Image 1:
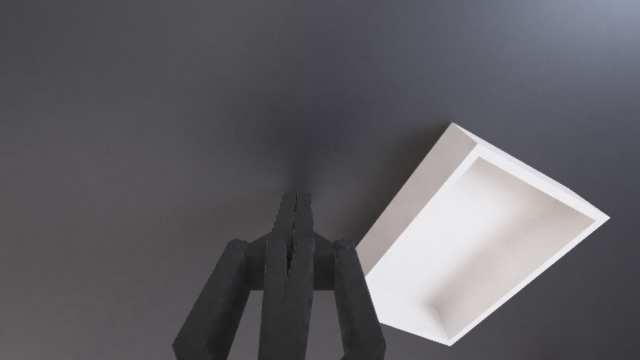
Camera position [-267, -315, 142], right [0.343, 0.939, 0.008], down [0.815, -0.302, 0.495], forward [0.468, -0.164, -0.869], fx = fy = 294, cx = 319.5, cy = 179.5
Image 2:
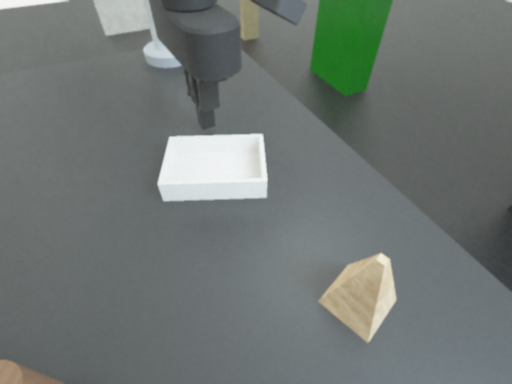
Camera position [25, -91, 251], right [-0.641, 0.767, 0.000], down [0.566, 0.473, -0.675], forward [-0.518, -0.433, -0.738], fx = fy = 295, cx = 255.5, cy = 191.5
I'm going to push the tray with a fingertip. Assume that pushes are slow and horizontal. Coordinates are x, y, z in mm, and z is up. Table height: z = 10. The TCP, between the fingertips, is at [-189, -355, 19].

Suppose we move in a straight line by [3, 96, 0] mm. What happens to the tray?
It slides, and turns clockwise by about 25° (seen from above).

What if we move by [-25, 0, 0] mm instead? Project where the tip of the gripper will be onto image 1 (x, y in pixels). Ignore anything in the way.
[277, 167]

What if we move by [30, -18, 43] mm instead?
[279, 328]

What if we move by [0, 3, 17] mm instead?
[300, 228]
